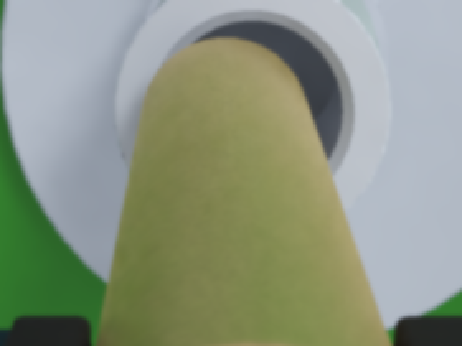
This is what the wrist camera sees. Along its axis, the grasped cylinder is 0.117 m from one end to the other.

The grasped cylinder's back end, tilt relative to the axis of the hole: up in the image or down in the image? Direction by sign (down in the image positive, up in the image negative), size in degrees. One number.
0

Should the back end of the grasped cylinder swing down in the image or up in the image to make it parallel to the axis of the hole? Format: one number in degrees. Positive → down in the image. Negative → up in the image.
0

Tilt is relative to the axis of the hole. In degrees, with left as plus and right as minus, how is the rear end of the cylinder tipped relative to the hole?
-5°

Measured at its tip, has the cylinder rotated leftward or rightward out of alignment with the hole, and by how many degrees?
Leftward, 5°
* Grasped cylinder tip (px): (224, 124)
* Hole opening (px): (250, 117)
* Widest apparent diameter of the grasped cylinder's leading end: 168 px
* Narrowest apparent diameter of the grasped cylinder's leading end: 165 px
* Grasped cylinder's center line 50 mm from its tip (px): (231, 222)
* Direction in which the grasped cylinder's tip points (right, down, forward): [0.00, -0.46, 0.89]

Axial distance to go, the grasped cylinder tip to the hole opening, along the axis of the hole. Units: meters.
Can't tell exactly when looking along the axis: probably 0.0000 to 0.0180 m. A look from the side would help.
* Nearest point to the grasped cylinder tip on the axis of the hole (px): (249, 124)
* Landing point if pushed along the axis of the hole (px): (226, 116)
